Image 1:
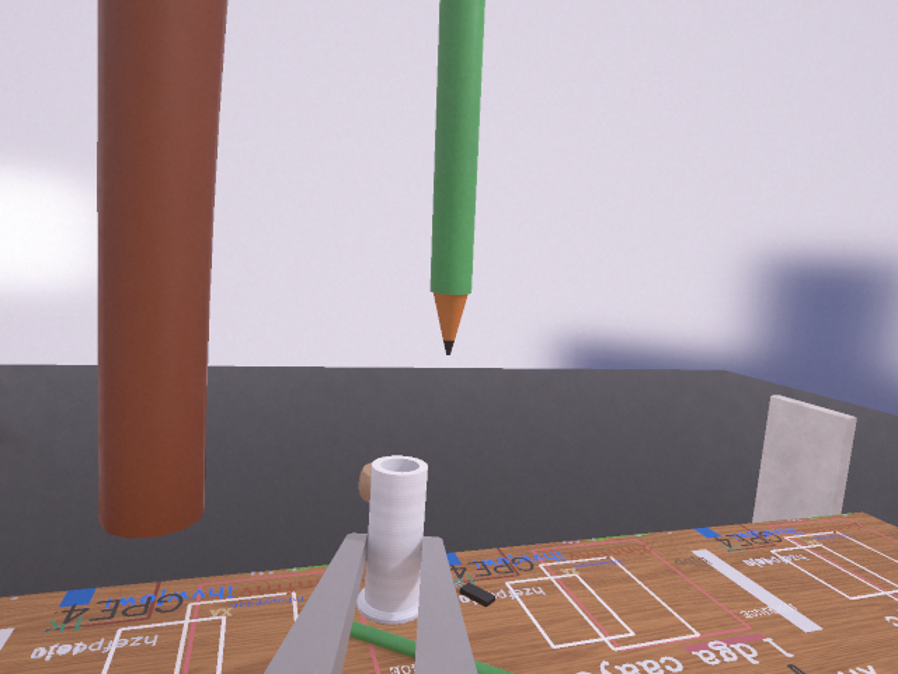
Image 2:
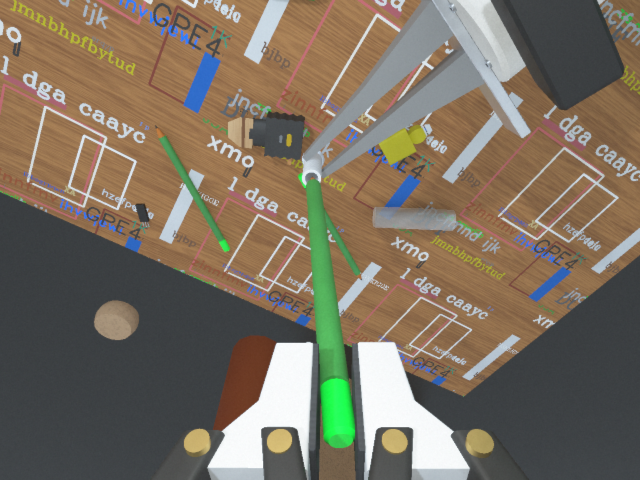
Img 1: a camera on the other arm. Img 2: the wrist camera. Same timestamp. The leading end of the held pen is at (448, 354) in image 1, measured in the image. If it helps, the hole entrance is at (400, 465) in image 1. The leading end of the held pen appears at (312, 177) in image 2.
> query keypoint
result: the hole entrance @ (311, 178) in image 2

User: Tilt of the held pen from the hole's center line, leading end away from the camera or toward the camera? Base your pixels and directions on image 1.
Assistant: Away
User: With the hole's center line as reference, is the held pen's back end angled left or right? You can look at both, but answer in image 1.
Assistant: Left
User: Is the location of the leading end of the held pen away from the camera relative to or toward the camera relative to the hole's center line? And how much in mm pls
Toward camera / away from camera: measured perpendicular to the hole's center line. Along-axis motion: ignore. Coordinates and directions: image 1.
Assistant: Toward, 9 mm
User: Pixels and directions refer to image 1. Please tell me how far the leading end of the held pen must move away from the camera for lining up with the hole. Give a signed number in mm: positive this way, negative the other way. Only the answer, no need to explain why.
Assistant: 9
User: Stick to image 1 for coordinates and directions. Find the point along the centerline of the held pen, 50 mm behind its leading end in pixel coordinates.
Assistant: (460, 49)
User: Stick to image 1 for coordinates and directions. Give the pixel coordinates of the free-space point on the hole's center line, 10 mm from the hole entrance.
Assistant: (403, 415)
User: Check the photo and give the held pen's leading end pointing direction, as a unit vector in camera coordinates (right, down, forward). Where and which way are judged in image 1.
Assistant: [-0.04, 0.98, 0.20]
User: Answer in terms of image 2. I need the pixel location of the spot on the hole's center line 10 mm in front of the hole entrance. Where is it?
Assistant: (310, 186)
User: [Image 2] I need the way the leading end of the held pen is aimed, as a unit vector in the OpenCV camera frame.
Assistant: [-0.06, -0.52, 0.85]
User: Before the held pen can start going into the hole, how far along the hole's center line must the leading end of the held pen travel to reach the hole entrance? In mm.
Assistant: 24 mm
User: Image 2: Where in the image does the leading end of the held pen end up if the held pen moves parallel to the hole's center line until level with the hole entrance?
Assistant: (314, 159)
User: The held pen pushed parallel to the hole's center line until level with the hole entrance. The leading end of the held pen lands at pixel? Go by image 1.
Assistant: (439, 484)
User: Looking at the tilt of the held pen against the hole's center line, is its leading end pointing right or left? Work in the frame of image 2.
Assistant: Left
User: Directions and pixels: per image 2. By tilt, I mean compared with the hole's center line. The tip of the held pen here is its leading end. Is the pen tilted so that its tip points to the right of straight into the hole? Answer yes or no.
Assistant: no
